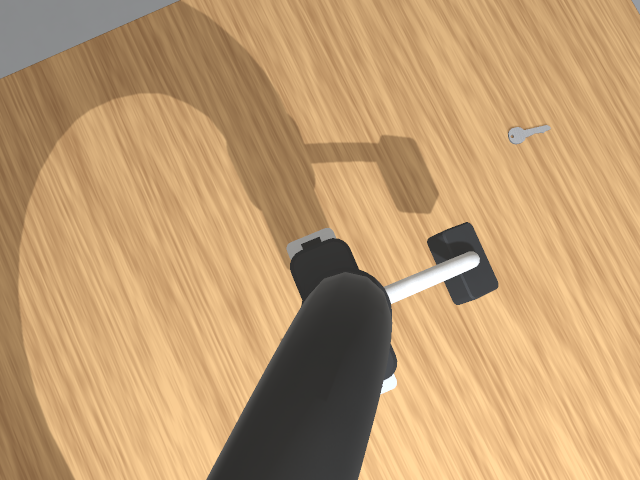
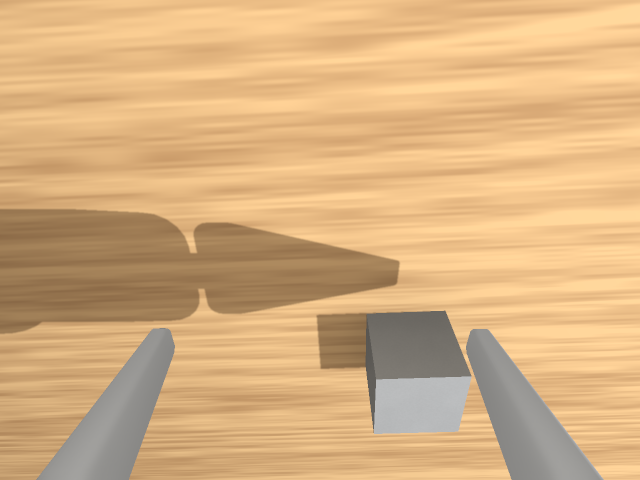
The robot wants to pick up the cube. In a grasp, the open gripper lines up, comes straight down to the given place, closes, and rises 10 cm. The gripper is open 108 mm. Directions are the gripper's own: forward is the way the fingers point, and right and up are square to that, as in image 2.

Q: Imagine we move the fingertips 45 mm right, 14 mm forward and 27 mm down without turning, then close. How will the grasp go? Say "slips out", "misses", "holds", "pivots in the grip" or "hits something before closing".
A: holds

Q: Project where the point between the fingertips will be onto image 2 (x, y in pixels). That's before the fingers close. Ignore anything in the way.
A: (423, 358)

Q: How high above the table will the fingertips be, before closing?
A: 26 mm

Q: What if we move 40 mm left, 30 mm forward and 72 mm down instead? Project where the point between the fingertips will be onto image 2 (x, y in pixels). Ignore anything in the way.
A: (245, 392)

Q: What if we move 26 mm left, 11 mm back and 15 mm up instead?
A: (239, 332)
